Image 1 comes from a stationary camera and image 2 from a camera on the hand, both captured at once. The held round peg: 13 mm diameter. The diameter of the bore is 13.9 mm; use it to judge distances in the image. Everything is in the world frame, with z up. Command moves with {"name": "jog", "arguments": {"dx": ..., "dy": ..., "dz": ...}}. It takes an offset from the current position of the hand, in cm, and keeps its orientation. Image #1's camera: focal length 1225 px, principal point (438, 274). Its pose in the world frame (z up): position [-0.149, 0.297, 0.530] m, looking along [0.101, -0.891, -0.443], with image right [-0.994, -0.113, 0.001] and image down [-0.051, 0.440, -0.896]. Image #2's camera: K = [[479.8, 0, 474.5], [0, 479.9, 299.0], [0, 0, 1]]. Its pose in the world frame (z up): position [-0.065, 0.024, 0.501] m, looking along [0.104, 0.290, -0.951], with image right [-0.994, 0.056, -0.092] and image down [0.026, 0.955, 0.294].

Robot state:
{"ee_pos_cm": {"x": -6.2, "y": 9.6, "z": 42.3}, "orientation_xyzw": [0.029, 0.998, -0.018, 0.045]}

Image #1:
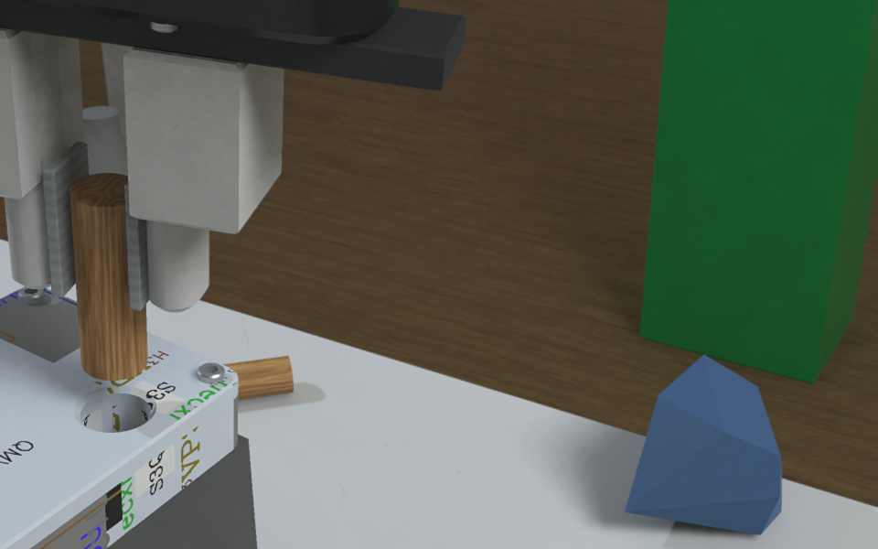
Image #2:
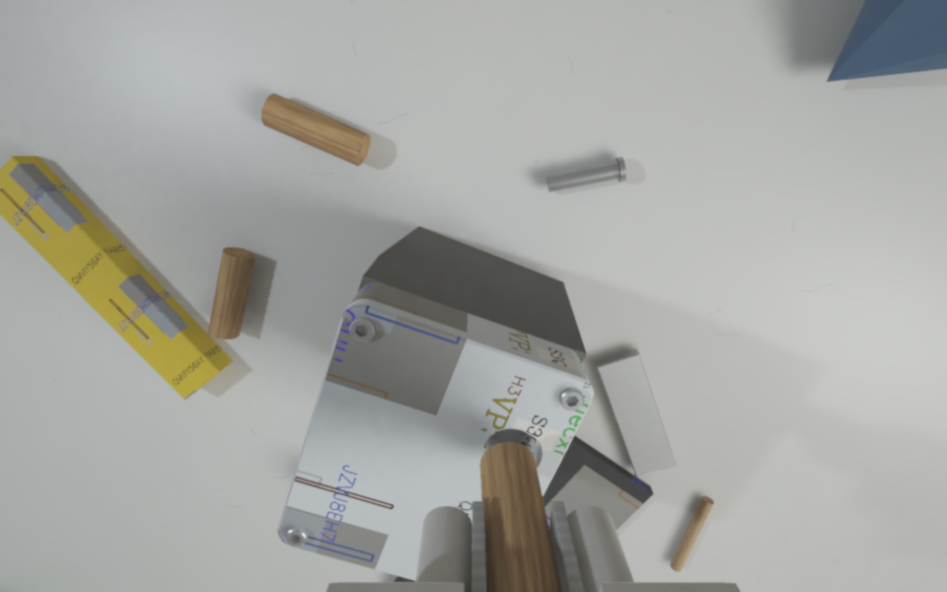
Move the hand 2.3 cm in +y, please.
{"name": "jog", "arguments": {"dx": 0.0, "dy": 2.3, "dz": 0.0}}
